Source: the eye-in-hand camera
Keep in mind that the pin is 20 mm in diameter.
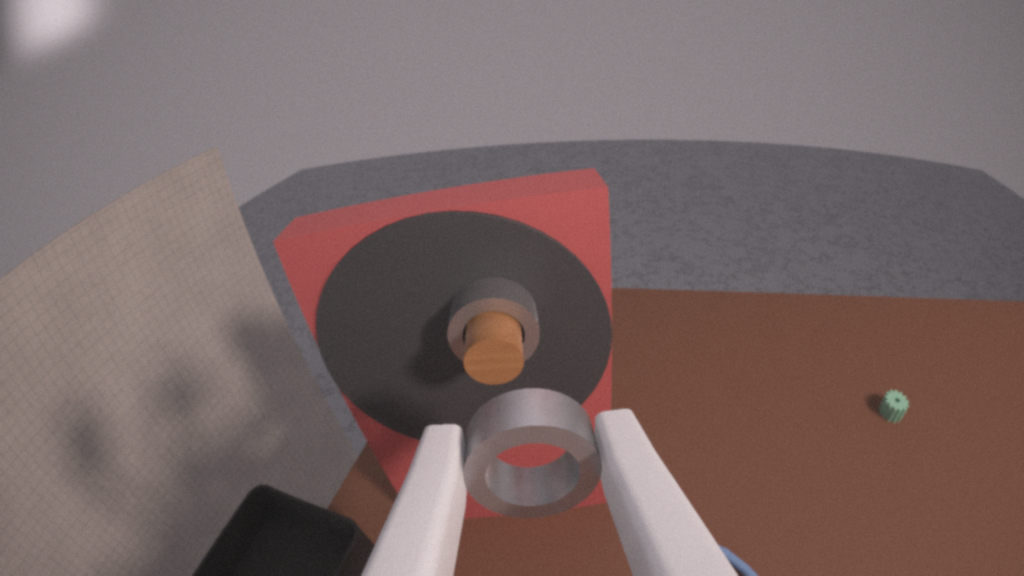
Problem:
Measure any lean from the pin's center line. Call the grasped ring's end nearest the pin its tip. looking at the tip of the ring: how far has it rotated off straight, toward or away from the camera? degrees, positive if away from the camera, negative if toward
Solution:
+9°
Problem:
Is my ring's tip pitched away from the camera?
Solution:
Yes.
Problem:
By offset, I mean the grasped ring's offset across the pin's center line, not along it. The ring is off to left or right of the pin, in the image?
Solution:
Right
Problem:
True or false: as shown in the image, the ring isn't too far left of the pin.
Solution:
True
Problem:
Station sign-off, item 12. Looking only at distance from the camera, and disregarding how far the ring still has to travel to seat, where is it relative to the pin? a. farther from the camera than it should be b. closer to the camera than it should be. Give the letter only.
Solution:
b
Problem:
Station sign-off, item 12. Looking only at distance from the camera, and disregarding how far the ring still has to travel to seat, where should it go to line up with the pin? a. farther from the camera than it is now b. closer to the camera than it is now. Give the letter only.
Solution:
a
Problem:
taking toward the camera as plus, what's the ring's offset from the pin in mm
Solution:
+6 mm
